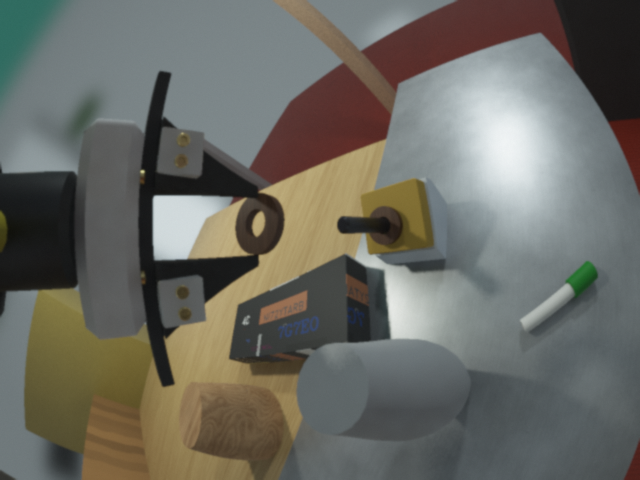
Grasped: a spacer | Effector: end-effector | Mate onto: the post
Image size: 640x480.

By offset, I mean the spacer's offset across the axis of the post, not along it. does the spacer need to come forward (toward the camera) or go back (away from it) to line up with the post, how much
forward, 1.8 mm
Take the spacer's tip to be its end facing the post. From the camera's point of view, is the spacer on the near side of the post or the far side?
The far side.
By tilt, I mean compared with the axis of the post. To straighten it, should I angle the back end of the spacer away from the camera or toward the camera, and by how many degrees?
Away from the camera, 15 degrees
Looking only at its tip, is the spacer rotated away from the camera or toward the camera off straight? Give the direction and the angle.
Away from the camera, 15°
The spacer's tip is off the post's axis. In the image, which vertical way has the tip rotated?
Down
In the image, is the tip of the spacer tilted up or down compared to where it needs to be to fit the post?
down
